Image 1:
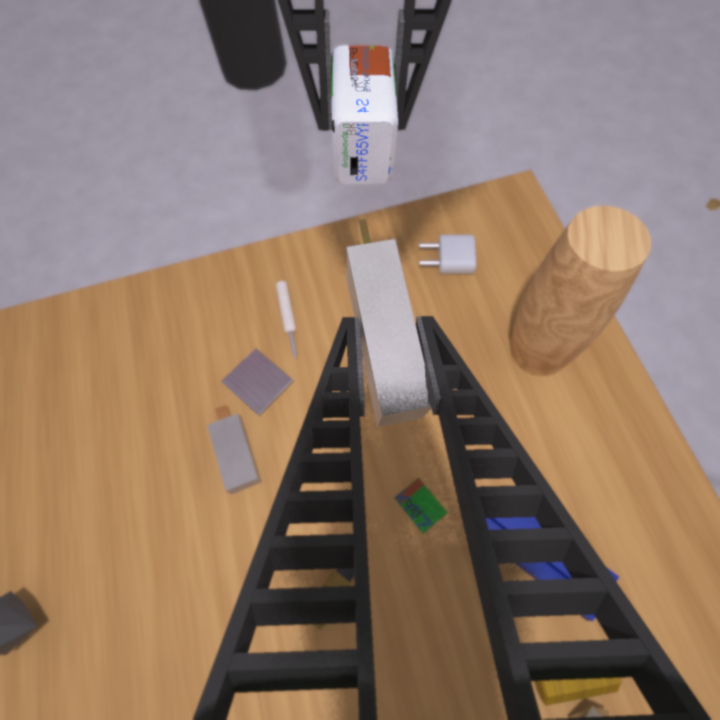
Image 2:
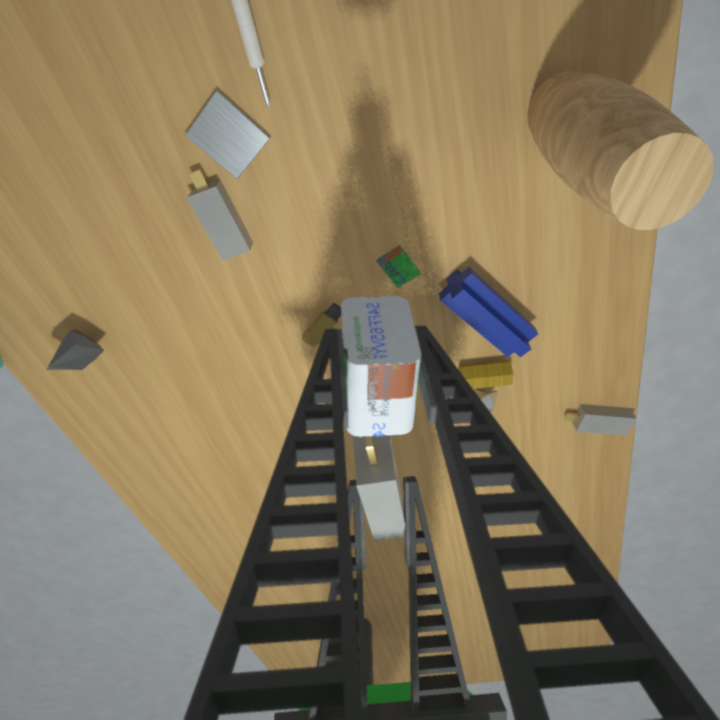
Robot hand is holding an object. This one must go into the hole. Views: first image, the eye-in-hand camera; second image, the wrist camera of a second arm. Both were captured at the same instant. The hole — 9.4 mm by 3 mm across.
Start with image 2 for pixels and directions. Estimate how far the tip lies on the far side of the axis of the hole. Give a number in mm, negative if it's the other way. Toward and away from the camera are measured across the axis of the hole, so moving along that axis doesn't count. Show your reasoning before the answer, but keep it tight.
Image 2: tip at (368,437), hole at (364,390)
Image 1: tip at (361,225), hole at (354,166)
Let g be the gap along the axis, d the offset away from image 2's camera, and s the offset to the right in image 2
s ≈ 1.9 mm
In image 2 it looks 18.1 mm out along the axis: 0.71 g - 0.7 d + 0.01 s = 18.1
In image 1 it looks 19.1 mm out along the axis: 0.75 g + 0.66 d - 0.05 s = 19.1
Solving: g = 25.5 mm, d = 0.1 mm
Answer: +0.1
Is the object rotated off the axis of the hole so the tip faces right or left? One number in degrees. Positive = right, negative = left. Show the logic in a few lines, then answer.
Tip at (368,437)
50 mm back along its center line: (383,497)
If it were straight, that would be at (366,510)
The difference has a component of 17.2 px right
At about 2.2 px/mm, that's 17.2 / 2.2 = 7.8 mm
Its back end leans asin(7.8 / 50) = 9° that way, so its tip points left
Answer: -9
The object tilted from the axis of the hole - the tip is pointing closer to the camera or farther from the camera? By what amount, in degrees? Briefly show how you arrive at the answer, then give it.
Tip at (368,437)
50 mm back along its center line: (383,497)
If it were straight, that would be at (366,510)
The difference has a component of 11.8 px farther from the camera
At about 1.91 px/mm, that's 11.8 / 1.91 = 6.2 mm
Its back end leans asin(6.2 / 50) = 7° that way, so its tip points closer to the camera
Answer: Closer, 7°
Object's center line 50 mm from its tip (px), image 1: (391,363)
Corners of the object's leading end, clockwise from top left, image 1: (358,219), (365,218), (364,230), (357,232)
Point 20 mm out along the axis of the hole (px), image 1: (355,212)
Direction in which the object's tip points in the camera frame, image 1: [-0.19, -0.95, 0.25]
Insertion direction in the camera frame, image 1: [-0.03, -0.93, 0.36]
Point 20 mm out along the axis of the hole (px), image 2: (363,428)
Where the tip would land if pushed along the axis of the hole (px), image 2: (370,390)
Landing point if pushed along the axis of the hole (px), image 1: (359,166)
